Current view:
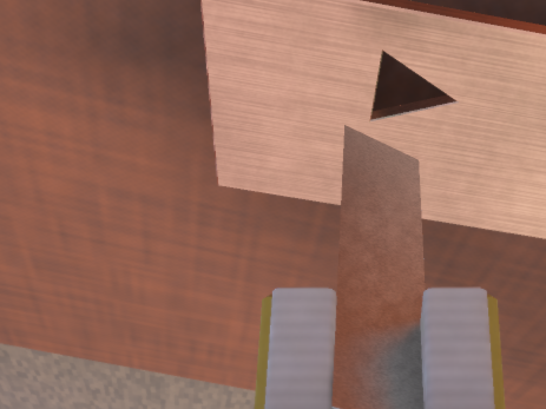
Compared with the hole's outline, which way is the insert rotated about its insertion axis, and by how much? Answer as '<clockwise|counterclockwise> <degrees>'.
counterclockwise 8.2
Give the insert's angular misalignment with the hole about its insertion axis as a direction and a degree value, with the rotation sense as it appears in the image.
anticlockwise 8.2 deg
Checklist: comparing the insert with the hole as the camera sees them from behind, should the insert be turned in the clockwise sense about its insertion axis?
Yes
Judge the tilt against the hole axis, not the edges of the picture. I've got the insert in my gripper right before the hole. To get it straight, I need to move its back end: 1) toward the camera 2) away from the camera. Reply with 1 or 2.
2
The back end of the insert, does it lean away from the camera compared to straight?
No
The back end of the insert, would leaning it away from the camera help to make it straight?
Yes
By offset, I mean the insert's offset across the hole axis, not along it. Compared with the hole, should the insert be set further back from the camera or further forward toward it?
Further back
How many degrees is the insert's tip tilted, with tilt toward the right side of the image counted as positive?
-4.8°
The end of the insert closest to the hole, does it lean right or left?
It leans left.
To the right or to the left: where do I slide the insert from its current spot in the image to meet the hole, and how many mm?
To the right, 4.9 mm
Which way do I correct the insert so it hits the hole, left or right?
right
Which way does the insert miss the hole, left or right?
left
